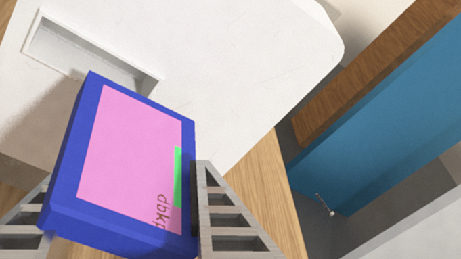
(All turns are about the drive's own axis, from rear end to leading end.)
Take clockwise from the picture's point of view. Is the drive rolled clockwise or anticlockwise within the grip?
Clockwise

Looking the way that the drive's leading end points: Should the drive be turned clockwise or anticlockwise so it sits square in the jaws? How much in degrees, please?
30 deg anticlockwise

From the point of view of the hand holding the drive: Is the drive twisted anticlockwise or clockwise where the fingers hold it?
Clockwise
